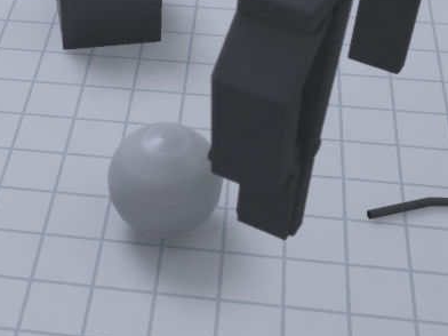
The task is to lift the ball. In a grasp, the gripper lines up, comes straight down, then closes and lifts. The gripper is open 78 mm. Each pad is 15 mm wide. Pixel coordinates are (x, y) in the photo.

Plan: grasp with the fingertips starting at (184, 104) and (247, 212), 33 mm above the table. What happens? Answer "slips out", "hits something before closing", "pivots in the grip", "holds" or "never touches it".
slips out
